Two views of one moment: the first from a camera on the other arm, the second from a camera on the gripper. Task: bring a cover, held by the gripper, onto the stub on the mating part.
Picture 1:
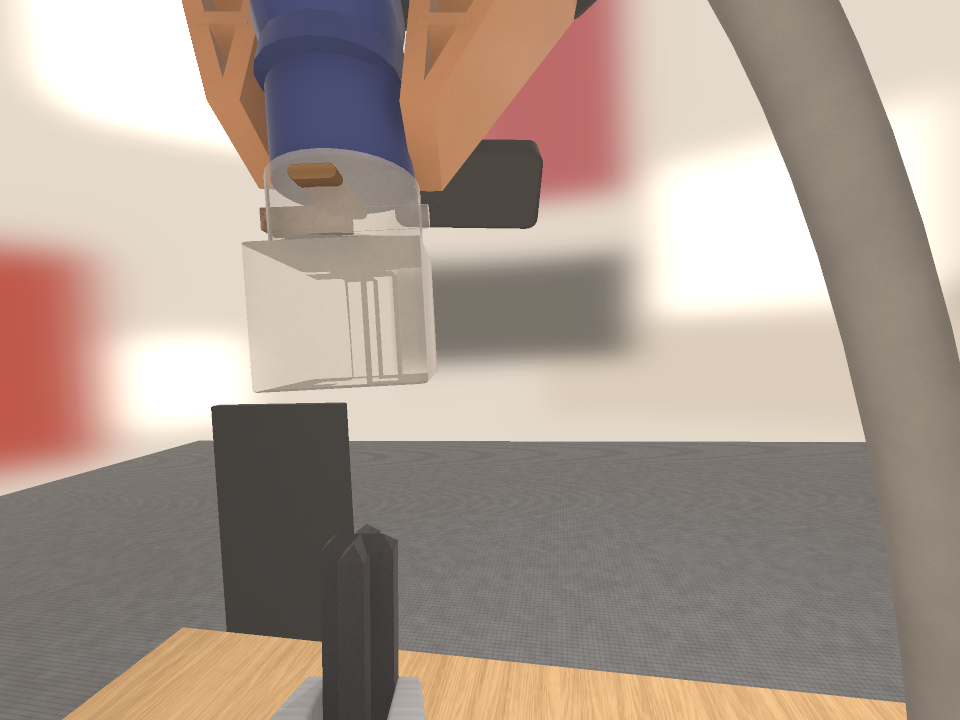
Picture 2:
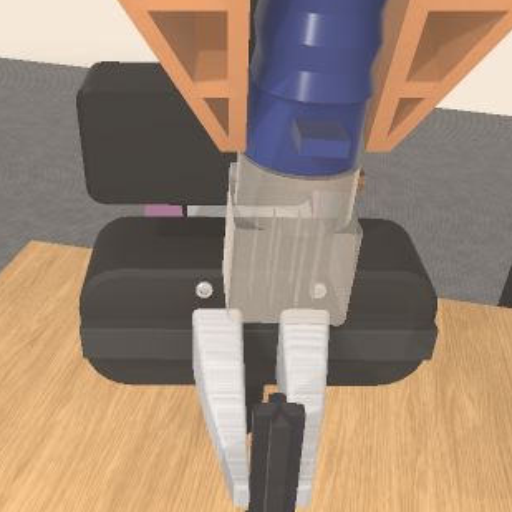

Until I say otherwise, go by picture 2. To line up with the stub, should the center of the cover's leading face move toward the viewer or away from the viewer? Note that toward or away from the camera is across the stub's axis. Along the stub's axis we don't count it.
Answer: Toward
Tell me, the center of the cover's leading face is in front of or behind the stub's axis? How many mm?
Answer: 3.6 mm behind
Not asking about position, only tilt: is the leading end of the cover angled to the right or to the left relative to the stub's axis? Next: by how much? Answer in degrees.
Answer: 3 degrees left
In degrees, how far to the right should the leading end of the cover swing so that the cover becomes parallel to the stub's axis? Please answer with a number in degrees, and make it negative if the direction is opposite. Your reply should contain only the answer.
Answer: 3
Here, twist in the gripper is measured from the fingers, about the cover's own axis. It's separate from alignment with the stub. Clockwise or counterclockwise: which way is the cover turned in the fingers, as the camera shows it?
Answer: counterclockwise
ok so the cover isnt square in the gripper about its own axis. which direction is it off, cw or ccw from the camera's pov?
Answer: ccw
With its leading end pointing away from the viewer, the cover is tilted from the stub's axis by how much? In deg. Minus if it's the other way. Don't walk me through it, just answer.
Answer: -1
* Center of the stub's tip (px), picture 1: (360, 533)
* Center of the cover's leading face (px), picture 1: (359, 381)
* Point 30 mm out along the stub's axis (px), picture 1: (358, 347)
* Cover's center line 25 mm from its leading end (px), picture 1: (349, 212)
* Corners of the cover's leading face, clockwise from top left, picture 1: (247, 393), (311, 379), (438, 372), (428, 383)
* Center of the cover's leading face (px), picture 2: (280, 294)
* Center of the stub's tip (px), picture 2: (279, 402)
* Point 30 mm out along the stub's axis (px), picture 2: (289, 280)
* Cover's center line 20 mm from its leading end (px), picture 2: (293, 197)
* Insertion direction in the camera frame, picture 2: [-0.02, 0.79, 0.61]
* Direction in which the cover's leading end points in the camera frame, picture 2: [-0.07, 0.79, 0.61]
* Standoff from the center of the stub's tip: 24.9 mm
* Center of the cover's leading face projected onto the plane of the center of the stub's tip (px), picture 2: (273, 392)
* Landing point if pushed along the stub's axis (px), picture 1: (361, 544)
